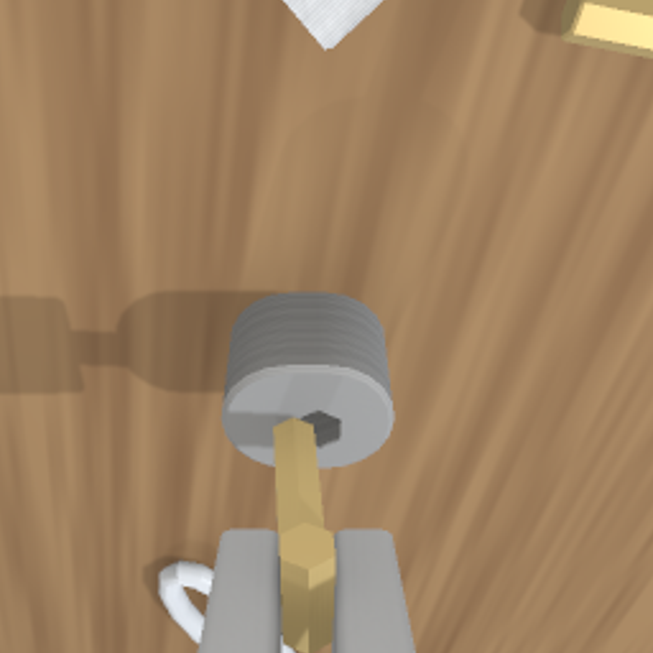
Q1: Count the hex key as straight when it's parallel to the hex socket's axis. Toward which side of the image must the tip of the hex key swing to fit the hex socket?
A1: Right
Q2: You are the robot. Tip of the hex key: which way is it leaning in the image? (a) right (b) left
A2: b
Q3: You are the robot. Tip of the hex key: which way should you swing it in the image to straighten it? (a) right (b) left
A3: a
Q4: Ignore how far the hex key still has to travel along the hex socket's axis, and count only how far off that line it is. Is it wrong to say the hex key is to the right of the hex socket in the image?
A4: Yes
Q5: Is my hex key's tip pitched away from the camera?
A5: Yes.
